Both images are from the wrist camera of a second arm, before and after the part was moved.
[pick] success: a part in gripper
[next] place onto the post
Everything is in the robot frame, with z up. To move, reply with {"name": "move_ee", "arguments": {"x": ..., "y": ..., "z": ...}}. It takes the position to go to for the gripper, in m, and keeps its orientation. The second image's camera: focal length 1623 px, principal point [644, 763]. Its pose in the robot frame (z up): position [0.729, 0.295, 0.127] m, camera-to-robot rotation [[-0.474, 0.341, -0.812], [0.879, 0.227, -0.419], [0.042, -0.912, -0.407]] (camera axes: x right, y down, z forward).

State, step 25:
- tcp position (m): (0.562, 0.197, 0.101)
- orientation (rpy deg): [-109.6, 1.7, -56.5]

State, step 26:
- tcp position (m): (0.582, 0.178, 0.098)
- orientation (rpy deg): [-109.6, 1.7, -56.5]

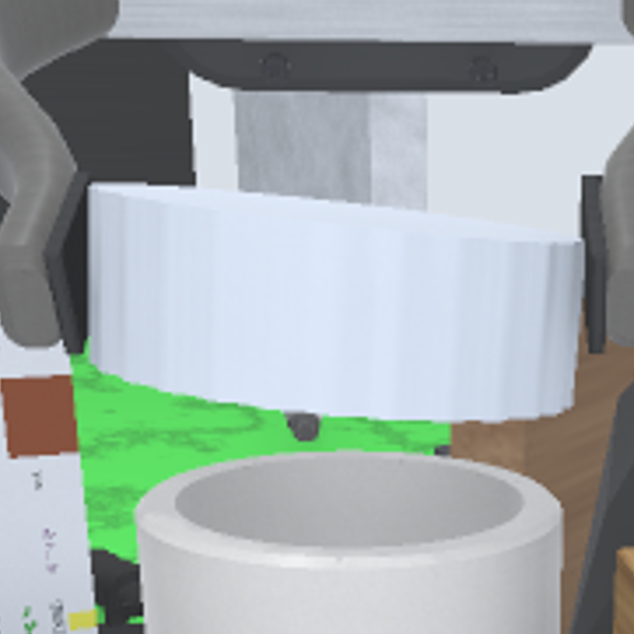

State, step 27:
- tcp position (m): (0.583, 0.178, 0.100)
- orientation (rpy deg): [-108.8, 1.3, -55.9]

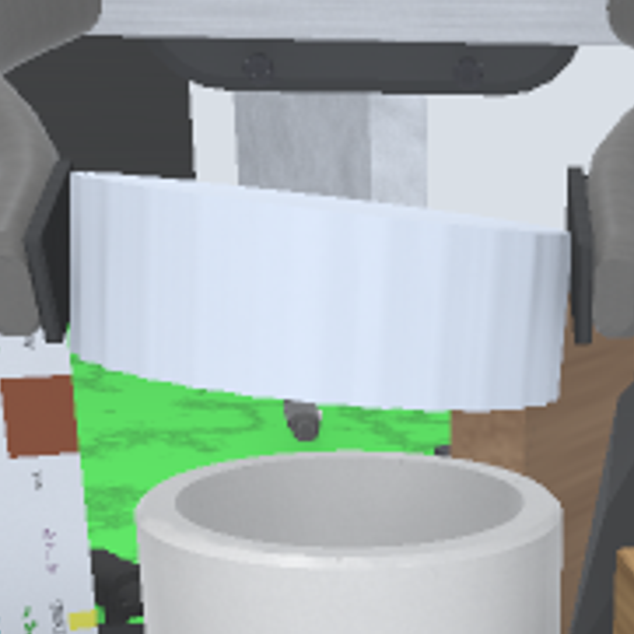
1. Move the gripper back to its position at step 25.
{"name": "move_ee", "arguments": {"x": 0.562, "y": 0.197, "z": 0.101}}
